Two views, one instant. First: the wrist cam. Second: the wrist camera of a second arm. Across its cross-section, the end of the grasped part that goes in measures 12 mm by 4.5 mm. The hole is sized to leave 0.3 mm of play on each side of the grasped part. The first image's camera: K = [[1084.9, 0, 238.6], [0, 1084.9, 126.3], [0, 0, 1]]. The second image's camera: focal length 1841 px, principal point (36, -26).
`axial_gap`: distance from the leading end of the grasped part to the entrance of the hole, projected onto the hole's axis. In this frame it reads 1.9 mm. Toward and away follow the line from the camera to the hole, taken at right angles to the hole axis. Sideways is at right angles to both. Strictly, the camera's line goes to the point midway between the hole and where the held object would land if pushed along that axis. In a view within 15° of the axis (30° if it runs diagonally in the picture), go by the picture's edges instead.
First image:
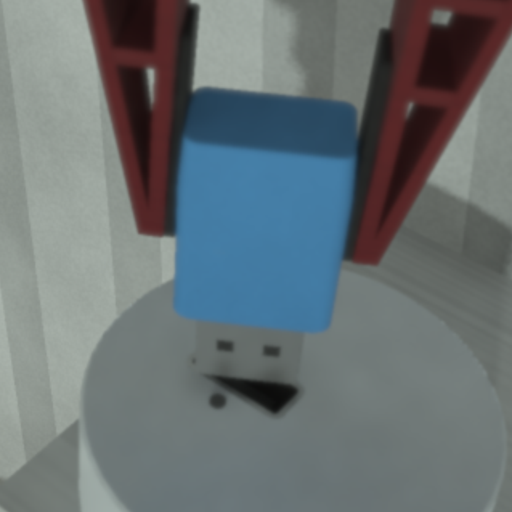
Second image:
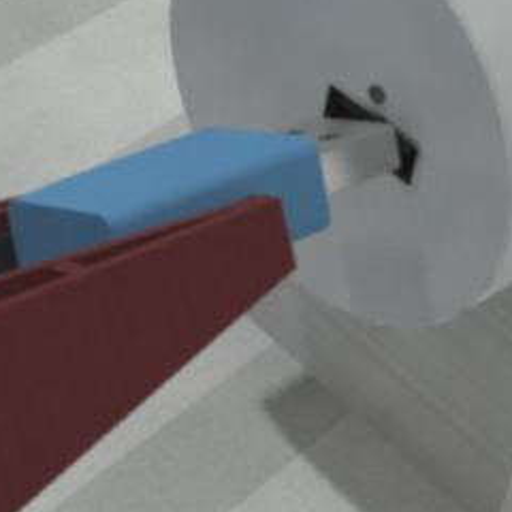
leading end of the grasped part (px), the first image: (246, 364)
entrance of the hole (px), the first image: (245, 376)
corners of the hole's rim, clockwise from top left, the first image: (190, 362), (216, 338), (300, 390), (276, 416)
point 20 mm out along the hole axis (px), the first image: (261, 247)
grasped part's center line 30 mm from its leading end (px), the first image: (266, 175)
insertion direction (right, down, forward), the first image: [-0.08, 0.82, 0.56]
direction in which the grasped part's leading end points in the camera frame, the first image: [-0.06, 0.77, 0.63]
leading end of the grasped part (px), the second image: (355, 141)
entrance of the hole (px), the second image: (369, 134)
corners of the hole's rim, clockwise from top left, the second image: (329, 81), (419, 149), (410, 187), (322, 119)
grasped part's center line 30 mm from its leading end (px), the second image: (124, 230)
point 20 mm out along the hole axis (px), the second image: (223, 209)
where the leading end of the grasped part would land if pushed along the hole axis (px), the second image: (369, 134)
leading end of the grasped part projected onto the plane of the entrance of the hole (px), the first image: (245, 375)
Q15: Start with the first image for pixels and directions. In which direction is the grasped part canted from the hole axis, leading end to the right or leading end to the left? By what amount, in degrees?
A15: right, 1 deg
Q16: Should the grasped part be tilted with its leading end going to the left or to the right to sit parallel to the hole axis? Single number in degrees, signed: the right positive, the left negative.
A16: -1
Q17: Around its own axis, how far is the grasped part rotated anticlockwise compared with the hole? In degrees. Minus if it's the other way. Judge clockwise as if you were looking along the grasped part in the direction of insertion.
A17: +32
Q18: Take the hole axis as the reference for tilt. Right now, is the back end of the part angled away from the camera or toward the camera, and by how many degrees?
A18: Toward the camera, 5 degrees
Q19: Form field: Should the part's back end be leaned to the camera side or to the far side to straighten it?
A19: The back end should be leaned 5° to the far side.
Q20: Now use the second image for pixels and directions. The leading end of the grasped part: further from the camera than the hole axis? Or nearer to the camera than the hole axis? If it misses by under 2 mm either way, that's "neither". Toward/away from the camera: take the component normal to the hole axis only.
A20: neither
